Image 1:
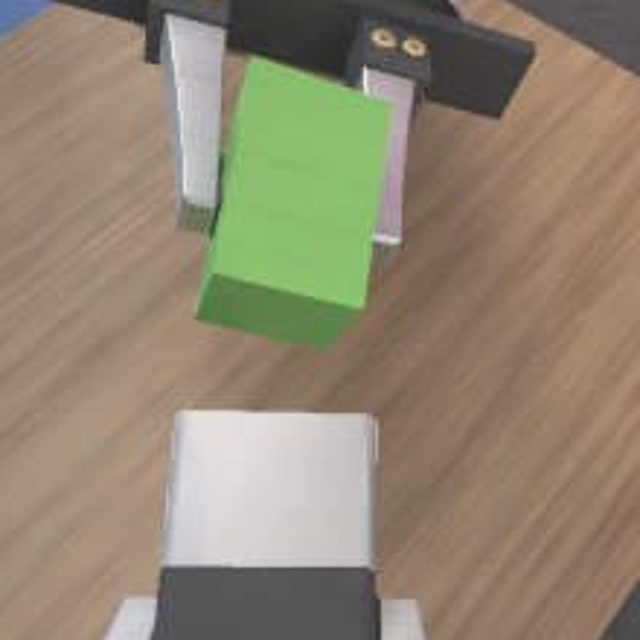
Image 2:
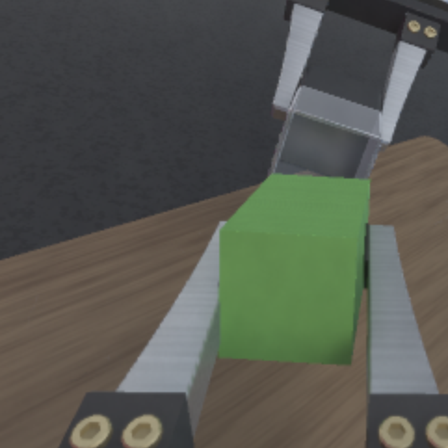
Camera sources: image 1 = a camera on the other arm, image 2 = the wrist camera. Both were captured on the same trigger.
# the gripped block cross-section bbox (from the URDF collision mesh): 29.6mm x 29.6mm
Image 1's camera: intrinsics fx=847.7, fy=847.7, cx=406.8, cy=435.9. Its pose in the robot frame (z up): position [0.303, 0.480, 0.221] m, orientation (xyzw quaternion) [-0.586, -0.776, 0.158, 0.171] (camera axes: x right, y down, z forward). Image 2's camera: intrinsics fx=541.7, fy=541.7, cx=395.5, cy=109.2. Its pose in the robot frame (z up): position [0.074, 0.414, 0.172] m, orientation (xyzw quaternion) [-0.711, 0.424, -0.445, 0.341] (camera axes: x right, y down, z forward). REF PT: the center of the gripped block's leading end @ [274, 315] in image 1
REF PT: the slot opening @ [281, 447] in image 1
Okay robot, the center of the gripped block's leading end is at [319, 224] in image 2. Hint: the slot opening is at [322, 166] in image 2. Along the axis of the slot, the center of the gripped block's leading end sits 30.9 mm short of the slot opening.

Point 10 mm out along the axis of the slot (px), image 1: [284, 399]
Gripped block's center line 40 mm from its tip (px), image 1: [302, 143]
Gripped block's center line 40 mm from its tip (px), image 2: [292, 285]
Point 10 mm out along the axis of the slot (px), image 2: [319, 179]
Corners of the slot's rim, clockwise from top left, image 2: [292, 113], [378, 141], [349, 215], [266, 190]
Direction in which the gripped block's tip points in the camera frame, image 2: [0.01, -0.14, 0.99]
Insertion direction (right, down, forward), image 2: [-0.04, -0.34, 0.94]
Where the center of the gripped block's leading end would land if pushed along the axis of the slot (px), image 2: [327, 177]
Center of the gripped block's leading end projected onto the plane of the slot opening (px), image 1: [266, 454]
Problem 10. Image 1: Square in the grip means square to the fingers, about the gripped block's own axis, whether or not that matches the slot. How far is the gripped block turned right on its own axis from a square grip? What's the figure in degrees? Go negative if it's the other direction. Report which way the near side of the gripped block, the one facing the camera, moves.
0
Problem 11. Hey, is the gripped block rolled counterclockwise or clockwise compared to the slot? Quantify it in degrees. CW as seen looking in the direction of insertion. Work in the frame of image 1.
Counterclockwise, 17°
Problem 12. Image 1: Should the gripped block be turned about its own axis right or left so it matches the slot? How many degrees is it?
Left, 17°
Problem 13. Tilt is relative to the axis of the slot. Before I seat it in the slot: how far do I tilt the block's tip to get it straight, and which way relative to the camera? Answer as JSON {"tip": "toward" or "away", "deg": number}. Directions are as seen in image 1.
{"tip": "toward", "deg": 10}
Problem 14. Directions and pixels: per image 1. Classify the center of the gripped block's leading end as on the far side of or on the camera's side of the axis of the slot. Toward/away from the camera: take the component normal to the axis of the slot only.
Far side
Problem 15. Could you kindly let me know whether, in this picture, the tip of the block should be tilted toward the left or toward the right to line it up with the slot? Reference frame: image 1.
The tip should be tilted toward the right.
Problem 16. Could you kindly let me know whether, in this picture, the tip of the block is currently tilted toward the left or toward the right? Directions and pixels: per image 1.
The tip is tilted toward the left.
